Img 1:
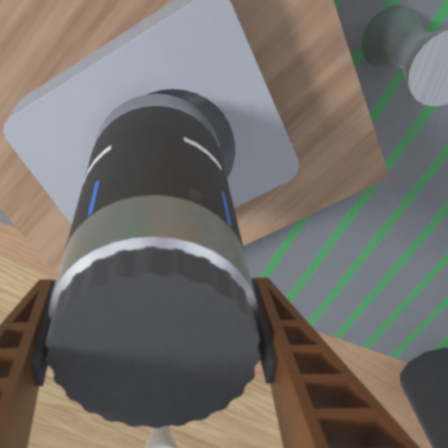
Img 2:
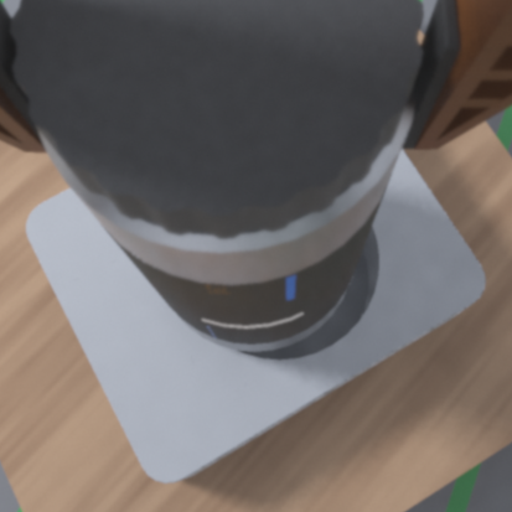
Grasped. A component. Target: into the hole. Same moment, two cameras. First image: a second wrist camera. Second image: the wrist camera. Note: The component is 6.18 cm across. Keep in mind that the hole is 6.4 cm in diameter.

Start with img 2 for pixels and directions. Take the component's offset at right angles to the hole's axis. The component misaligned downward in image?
No
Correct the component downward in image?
Yes
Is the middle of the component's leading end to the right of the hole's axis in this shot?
no
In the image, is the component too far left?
Yes
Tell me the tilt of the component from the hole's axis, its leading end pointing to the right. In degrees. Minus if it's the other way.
0.9
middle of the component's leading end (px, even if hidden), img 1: [156, 157]
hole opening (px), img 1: [171, 154]
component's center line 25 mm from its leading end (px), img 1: [156, 178]
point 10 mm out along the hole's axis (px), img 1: [172, 162]
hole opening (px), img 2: [279, 257]
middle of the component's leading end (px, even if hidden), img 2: [255, 252]
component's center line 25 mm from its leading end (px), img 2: [252, 231]
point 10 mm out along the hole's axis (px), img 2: [279, 250]
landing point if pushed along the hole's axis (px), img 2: [255, 255]
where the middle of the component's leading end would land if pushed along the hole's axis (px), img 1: [156, 153]
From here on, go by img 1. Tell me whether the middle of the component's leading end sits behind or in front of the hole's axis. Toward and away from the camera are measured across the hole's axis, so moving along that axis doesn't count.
in front
